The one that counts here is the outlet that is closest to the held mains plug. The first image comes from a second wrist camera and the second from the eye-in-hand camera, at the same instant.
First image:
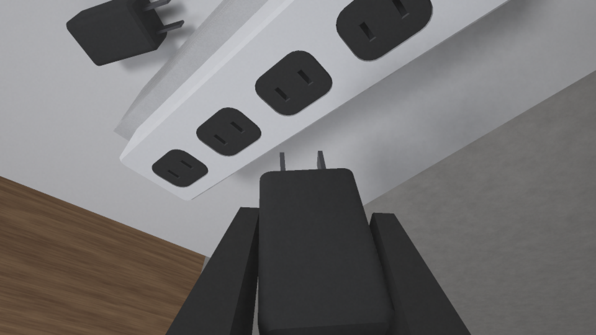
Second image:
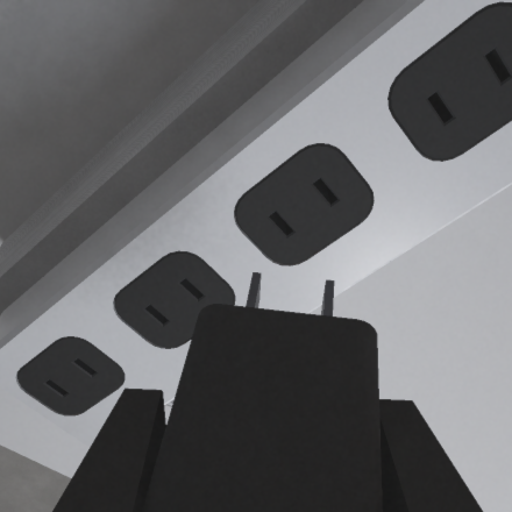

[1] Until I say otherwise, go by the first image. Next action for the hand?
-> Tilt the held mains plug's back end 7° left and 6° farther from the camera, pivoting on its tip. Roll it 42° counterclockwise, as seen from its back end. Move the held mains plug 5.5 mm left and 3.2 mm closer to the camera. Then push it straight in.
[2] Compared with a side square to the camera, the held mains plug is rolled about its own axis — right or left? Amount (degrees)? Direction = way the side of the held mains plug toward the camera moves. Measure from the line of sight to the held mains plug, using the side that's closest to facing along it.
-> right, 7°
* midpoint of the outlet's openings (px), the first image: (293, 86)
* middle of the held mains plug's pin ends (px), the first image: (300, 158)
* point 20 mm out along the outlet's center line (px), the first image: (289, 116)
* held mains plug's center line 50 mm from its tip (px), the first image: (320, 300)
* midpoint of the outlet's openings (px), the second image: (303, 208)
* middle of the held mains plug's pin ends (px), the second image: (292, 288)
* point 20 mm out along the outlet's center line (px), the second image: (310, 254)
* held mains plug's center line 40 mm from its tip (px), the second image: (266, 485)
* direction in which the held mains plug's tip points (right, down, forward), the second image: [0.17, -0.67, 0.73]
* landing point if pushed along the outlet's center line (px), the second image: (281, 194)
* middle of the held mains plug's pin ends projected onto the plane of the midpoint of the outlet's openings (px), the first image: (305, 94)
